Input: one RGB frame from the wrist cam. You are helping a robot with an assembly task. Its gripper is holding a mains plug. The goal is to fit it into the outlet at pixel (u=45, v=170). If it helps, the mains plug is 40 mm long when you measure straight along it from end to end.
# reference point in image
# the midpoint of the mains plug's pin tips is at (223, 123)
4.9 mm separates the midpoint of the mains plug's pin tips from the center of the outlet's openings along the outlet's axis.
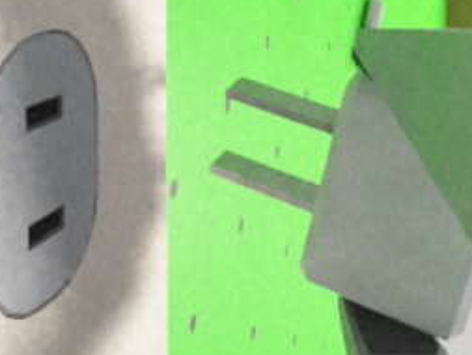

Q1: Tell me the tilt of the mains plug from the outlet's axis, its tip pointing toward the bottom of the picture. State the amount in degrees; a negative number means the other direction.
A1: -14
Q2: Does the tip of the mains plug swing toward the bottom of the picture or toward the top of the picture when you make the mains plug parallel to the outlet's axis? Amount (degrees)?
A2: Down, 14°
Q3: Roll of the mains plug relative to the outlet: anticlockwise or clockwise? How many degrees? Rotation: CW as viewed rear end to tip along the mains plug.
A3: Anticlockwise, 7°
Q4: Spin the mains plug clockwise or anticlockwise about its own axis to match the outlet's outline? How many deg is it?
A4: Clockwise, 7°
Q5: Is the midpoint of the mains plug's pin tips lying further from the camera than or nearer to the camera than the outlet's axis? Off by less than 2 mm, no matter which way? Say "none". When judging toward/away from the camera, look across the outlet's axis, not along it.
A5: Further
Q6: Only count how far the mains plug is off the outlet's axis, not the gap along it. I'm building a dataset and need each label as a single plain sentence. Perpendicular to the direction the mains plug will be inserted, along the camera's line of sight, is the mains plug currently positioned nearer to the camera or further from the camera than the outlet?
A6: It is positioned further from the camera.
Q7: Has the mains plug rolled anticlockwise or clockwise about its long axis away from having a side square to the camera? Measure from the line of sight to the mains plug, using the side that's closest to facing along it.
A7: Anticlockwise
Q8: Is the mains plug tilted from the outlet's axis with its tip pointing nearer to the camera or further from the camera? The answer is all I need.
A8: Nearer
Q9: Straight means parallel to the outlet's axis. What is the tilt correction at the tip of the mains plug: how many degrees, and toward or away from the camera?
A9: 4° away from the camera
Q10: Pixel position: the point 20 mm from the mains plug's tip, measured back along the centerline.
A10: (352, 170)
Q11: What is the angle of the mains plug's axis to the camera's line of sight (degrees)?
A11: 75°
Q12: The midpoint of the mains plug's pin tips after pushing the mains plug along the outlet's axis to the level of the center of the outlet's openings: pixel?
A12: (193, 120)
